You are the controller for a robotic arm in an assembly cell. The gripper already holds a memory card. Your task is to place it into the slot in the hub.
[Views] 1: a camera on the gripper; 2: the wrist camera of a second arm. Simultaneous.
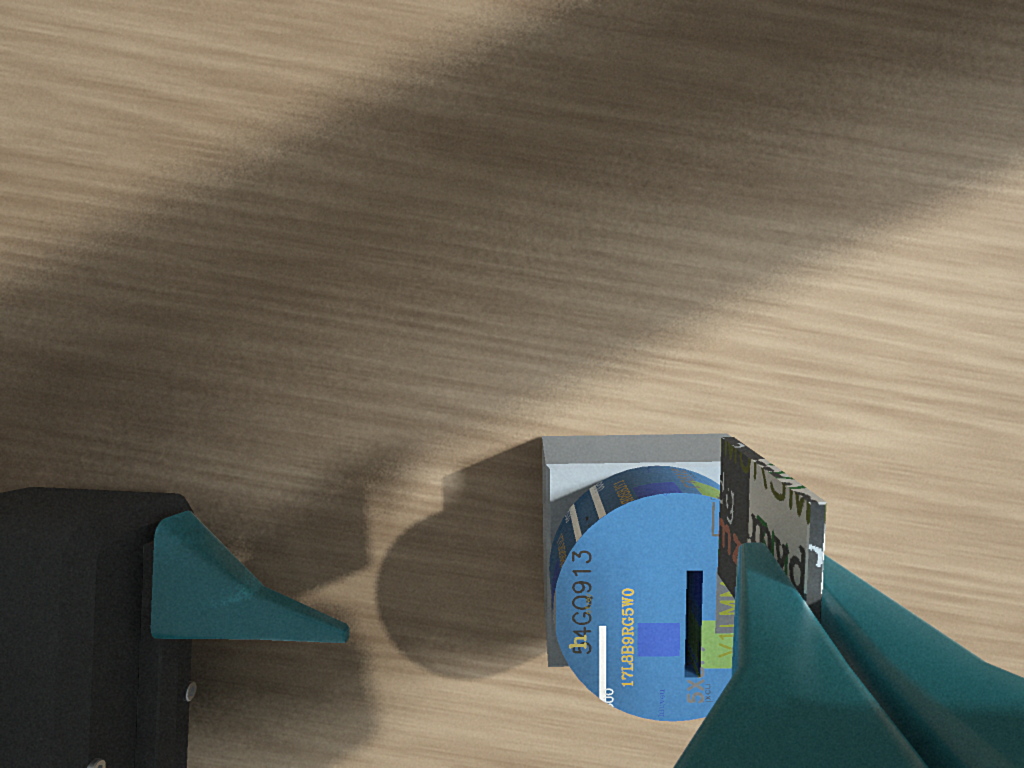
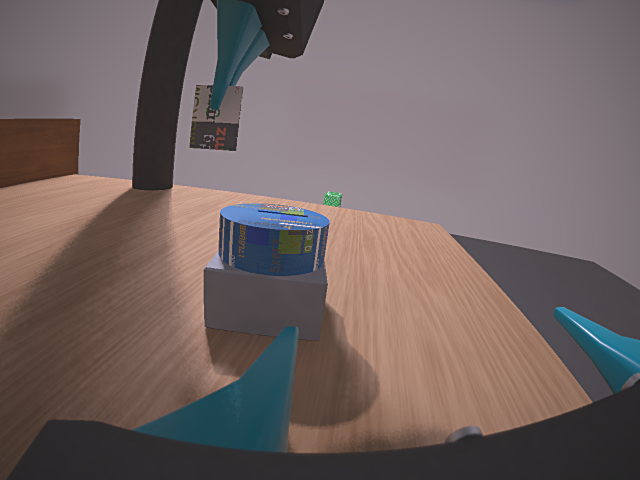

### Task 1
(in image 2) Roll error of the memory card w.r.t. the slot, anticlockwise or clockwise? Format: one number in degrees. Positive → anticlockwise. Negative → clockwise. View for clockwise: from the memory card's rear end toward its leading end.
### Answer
0

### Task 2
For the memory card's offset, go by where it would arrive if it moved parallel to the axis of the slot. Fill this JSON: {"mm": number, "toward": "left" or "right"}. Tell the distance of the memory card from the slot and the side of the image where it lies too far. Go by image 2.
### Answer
{"mm": 38.0, "toward": "left"}

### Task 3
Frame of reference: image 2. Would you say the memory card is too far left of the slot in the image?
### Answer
Yes

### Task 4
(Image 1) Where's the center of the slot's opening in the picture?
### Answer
(693, 624)

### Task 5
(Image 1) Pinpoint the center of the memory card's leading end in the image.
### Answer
(725, 506)

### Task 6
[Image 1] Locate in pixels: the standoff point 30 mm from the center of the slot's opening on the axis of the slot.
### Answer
(740, 716)

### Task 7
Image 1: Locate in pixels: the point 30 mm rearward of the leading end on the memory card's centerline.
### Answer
(805, 592)

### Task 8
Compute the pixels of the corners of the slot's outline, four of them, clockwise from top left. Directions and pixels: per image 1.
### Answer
(686, 570), (703, 570), (700, 677), (684, 677)

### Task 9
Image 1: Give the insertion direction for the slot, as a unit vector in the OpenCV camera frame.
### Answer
[0.02, -0.14, 0.99]

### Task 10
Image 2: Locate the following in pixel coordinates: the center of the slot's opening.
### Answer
(282, 213)

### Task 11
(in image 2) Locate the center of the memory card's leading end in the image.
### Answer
(212, 149)

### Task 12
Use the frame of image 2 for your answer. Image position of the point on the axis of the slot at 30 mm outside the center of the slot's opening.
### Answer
(289, 154)

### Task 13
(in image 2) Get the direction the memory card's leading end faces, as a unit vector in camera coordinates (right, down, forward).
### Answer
[-0.13, 0.95, 0.28]

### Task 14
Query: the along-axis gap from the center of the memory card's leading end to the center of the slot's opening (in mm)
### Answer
29.1 mm

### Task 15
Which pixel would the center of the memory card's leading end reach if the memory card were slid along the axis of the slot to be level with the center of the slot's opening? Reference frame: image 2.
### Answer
(208, 207)

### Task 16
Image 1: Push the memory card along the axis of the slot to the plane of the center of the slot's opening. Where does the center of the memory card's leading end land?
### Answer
(681, 459)
